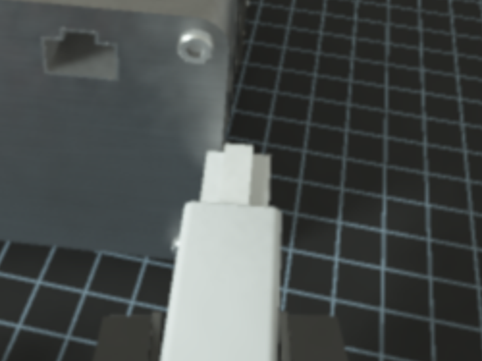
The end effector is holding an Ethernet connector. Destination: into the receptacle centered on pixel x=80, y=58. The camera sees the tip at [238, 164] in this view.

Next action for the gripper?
Turn the Ethernet connector 3° clockwise, as seen from its tail end. Move the Ethernet connector 32 mm left and 17 mm toward the camera. Then push it straight in.
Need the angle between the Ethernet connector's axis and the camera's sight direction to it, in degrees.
47°
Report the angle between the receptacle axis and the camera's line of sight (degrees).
42°
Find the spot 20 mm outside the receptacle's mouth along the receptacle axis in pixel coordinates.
[48, 143]
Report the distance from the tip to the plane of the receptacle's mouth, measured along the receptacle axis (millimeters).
0 mm
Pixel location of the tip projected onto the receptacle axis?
[80, 59]
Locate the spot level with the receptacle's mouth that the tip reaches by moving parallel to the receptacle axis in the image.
[238, 164]
